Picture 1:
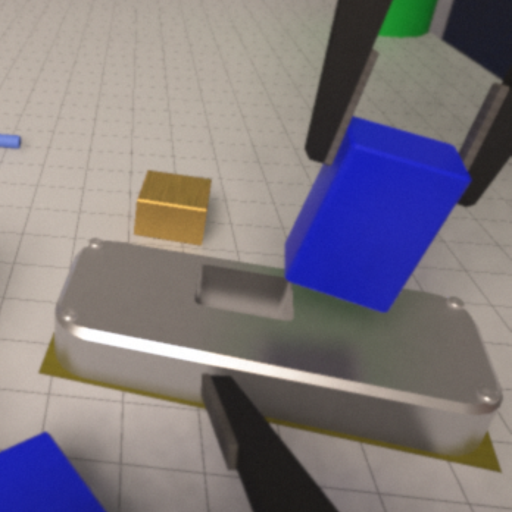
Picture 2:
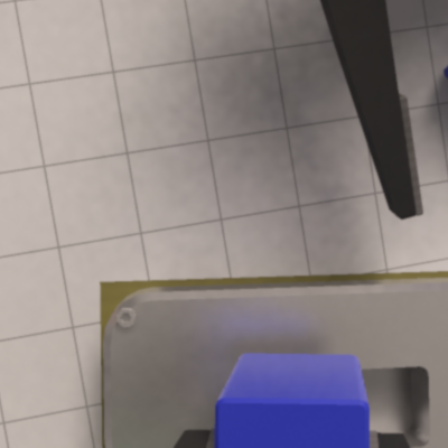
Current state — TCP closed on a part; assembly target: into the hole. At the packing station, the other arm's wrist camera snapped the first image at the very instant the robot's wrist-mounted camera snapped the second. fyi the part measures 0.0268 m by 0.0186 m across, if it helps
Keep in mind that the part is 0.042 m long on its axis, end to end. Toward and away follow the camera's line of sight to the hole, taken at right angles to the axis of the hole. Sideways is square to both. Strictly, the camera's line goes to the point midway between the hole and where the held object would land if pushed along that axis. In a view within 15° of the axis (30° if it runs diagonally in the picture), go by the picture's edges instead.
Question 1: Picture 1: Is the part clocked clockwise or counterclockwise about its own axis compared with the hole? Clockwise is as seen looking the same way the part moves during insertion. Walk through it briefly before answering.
Across its tip, its midline runs from (286, 262) to (380, 293)
Matched to the hole, that would run from (286, 263) to (380, 292)
So it's rolled about 2° clockwise
Final answer: clockwise

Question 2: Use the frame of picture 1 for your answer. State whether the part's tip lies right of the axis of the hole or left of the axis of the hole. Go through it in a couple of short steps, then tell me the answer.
Tip at (332, 277), hole at (244, 291)
Gap along the axis ≈ 15.9 mm
Pushed straight in, it lands at (320, 321)
Its miss has a component of 81.0 px right
Scale that way ≈ 3.7 px/mm
Offset = 81.0 / 3.7 = 21.9 mm
Final answer: right

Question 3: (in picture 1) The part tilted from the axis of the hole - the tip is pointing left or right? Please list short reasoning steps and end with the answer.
Tip at (332, 277)
30 mm back along its center line: (383, 186)
If it were straight, that would be at (360, 183)
The difference has a component of 23.4 px right
At about 4.51 px/mm, that's 23.4 / 4.51 = 5.2 mm
Its tail end leans asin(5.2 / 30) = 10° that way, so its tip points left
Final answer: left

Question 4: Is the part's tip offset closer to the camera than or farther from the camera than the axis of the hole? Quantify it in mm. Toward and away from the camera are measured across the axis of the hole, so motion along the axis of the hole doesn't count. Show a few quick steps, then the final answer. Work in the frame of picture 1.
Picture 1: tip at (332, 277), hole at (244, 291)
Picture 2: tip at (298, 395), hole at (374, 409)
Let g be the gap along the axis, d the offset away from picture 1's camera, and s the offset to the right in picture 1
s ≈ 21.9 mm
In picture 1 it looks 8.9 mm out along the axis: 0.78 g + 0.63 d - 0.04 s = 8.9
In picture 2 it looks 9.0 mm across the axis (down is positive): 0.83 d + 0.56 s = 9.0
Solving: g = 15.7 mm, d = -3.9 mm
Final answer: closer, 3.9 mm
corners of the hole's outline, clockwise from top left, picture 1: (199, 263), (291, 278), (293, 322), (193, 304)
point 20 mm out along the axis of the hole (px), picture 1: (255, 237)
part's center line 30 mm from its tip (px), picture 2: (293, 434)
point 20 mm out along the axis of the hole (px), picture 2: (396, 428)
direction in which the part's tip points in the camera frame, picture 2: [0.03, 0.00, 1.00]
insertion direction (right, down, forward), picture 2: [-0.15, 0.04, 0.99]
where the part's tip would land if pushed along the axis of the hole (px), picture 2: (288, 382)
